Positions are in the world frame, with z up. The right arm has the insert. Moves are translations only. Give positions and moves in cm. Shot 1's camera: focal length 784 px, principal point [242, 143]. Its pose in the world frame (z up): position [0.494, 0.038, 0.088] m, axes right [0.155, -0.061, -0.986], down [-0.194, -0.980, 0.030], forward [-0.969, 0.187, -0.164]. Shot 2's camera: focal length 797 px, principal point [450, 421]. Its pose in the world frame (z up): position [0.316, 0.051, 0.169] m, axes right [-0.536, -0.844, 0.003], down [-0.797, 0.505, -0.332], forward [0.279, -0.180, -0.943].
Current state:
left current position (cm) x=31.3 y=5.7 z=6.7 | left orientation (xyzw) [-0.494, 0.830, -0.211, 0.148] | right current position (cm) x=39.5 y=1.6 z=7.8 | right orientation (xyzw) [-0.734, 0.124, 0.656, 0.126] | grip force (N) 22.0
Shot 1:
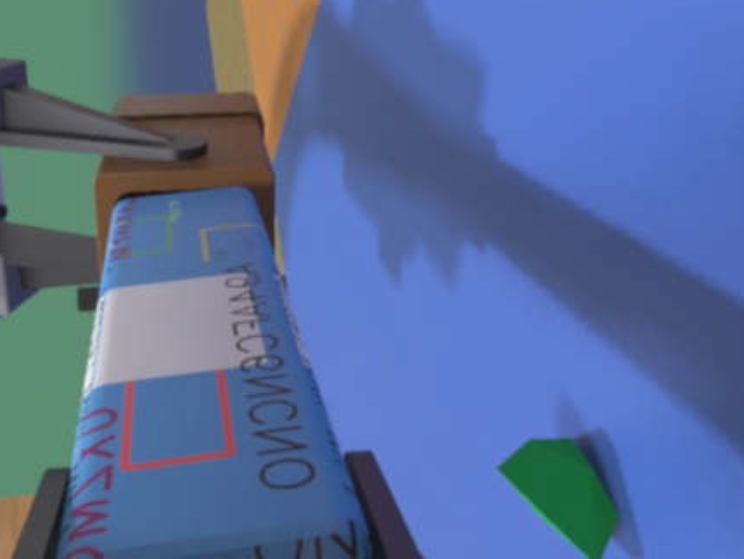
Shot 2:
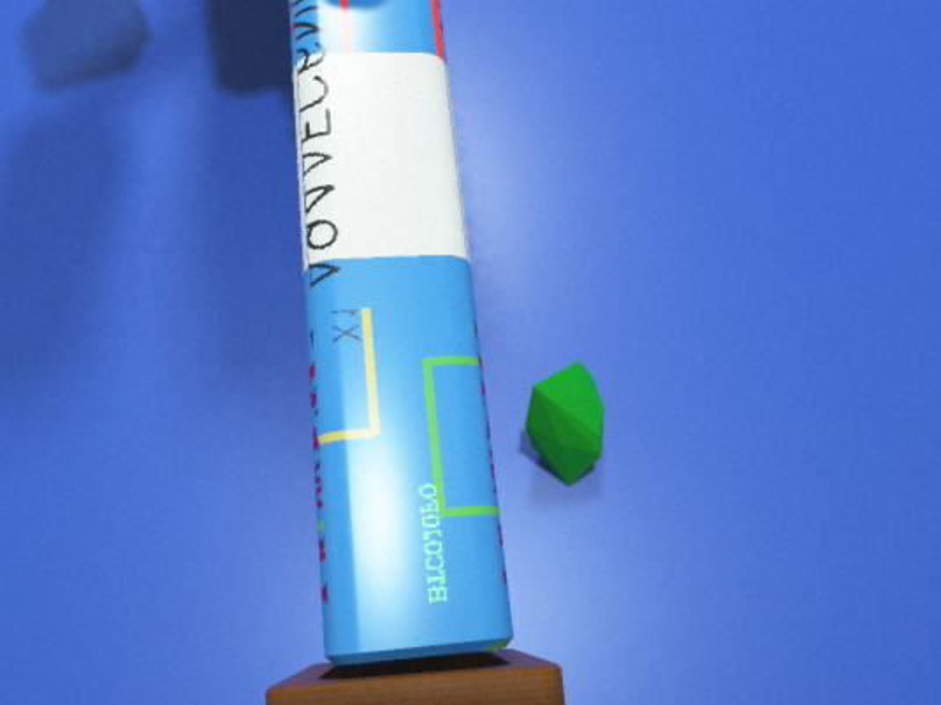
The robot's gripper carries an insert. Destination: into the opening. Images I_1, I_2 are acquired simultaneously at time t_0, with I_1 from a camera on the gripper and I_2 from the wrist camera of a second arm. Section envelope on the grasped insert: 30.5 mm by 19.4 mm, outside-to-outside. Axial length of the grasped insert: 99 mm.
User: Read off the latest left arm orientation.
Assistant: [-0.494, 0.830, -0.211, 0.148]
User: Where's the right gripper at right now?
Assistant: x=39.5 y=1.6 z=7.8
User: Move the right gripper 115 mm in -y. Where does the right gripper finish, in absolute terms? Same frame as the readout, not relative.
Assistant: x=39.5 y=-9.9 z=7.8
